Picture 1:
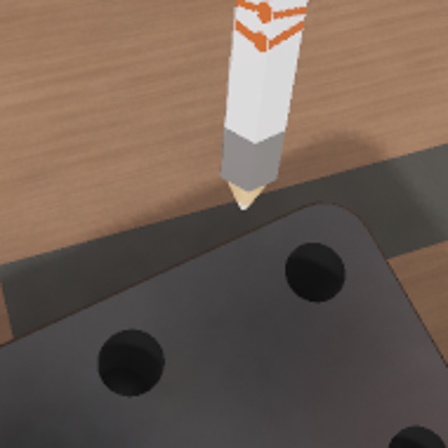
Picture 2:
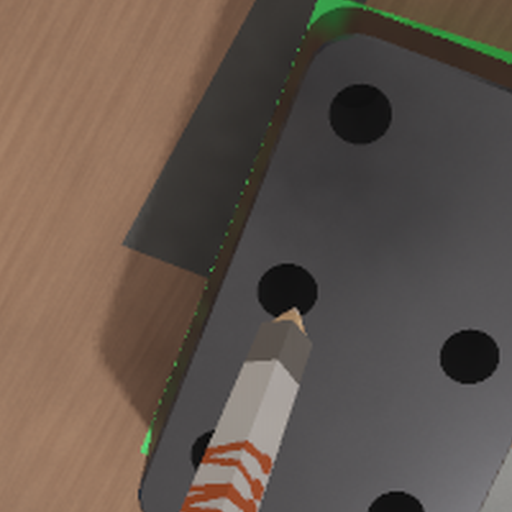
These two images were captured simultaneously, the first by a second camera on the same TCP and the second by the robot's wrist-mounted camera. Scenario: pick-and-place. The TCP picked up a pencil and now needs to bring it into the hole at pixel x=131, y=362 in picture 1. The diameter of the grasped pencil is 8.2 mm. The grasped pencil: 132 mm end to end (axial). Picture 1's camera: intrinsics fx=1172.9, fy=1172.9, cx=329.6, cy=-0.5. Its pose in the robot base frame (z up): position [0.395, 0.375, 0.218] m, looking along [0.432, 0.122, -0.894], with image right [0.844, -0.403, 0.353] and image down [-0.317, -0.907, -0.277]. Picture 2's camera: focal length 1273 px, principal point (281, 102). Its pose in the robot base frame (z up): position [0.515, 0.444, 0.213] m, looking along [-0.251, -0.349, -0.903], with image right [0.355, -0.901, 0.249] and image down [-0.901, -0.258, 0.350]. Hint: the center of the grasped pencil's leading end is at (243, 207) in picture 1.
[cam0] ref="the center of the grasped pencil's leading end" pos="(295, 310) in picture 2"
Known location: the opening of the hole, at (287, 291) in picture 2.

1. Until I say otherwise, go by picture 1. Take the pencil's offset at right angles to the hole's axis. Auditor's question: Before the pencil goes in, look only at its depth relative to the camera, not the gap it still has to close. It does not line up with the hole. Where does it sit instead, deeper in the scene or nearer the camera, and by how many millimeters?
Deeper in the scene, 13 mm
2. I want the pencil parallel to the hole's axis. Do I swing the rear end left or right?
Right
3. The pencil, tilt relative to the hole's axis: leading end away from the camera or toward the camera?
Toward
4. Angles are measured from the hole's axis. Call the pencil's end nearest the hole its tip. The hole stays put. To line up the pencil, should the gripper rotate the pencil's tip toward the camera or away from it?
Rotate the tip 4° away from the camera.
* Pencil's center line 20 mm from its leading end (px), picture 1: (253, 128)
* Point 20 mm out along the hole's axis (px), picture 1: (143, 325)
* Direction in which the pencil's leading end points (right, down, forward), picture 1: [-0.12, 0.62, 0.78]
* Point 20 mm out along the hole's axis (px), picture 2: (286, 343)
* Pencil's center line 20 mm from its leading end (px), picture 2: (270, 375)
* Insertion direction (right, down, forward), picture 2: [0.02, -0.26, 0.96]
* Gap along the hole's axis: 41 mm
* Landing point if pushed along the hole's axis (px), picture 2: (296, 209)
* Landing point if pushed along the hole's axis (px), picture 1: (202, 300)
